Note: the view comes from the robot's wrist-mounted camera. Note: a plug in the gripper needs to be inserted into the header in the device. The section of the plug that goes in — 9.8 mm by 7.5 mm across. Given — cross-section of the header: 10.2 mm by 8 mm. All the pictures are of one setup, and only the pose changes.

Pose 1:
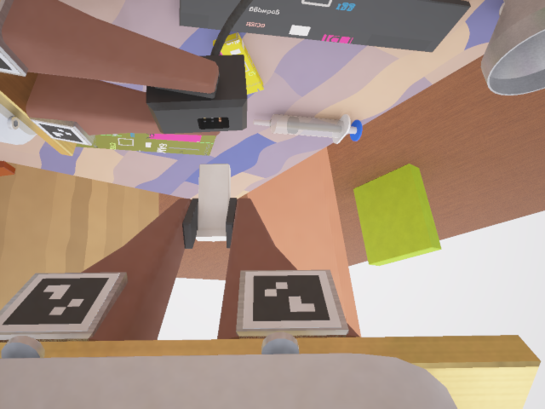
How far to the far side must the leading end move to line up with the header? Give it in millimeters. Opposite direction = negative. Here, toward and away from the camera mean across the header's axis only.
-3.8
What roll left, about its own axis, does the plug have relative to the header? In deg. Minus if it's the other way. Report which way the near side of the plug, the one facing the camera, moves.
3
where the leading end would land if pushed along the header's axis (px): (213, 128)
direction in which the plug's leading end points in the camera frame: [-0.01, -0.96, 0.26]

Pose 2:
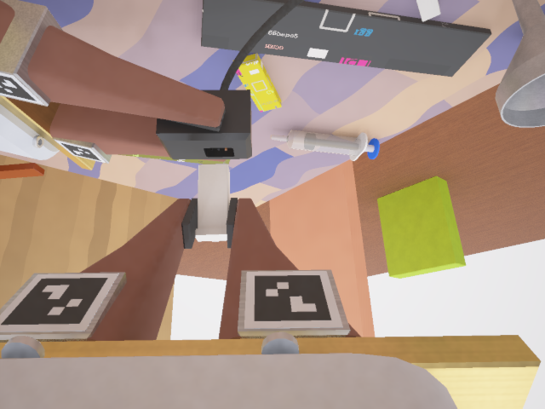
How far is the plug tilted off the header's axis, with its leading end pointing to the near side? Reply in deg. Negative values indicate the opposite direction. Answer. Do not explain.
-4
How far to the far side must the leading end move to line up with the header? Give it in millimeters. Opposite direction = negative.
3.8
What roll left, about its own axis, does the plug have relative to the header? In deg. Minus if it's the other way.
0
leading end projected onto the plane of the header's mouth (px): (215, 148)
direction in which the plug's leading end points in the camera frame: [-0.04, -0.94, 0.33]

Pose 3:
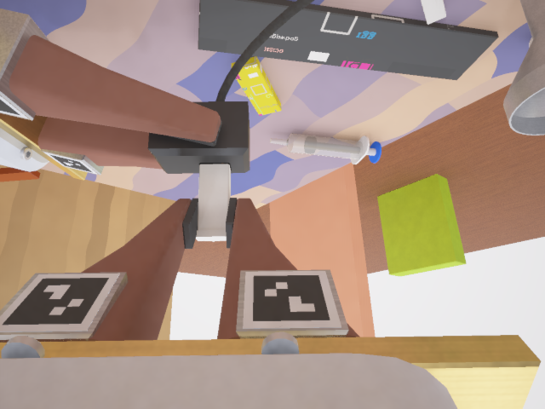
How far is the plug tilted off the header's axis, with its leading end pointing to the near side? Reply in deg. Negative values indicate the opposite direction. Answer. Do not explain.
0
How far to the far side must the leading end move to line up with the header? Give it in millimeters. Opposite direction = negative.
0.0
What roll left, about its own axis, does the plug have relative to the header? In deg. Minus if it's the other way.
0
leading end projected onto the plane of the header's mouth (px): (215, 167)
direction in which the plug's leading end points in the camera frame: [-0.01, -0.96, 0.26]

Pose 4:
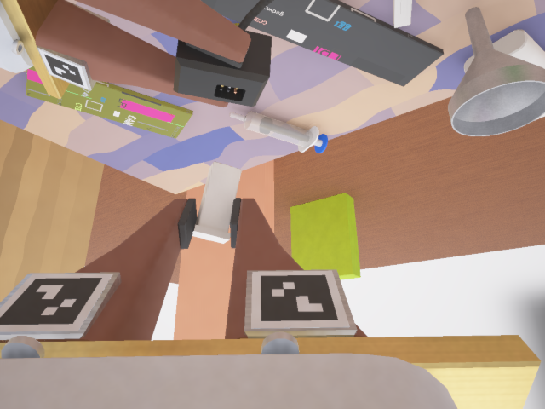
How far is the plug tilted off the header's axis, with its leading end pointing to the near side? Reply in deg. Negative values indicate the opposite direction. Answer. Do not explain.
-1
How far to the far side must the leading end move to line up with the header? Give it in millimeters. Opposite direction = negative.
-1.9
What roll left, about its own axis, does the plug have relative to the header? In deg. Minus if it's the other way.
-4
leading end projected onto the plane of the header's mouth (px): (231, 96)
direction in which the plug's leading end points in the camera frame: [0.18, -0.93, 0.32]

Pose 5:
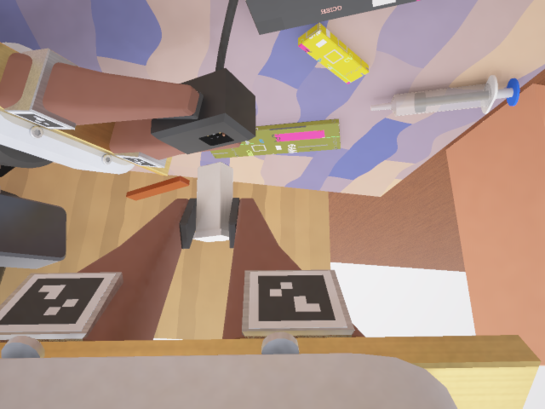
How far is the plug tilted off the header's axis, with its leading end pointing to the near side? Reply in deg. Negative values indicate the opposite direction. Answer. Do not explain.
-1
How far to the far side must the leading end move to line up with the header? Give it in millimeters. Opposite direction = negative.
2.1
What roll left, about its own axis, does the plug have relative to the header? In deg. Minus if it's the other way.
2
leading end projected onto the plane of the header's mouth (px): (216, 136)
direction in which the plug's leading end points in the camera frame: [-0.01, -0.96, 0.26]
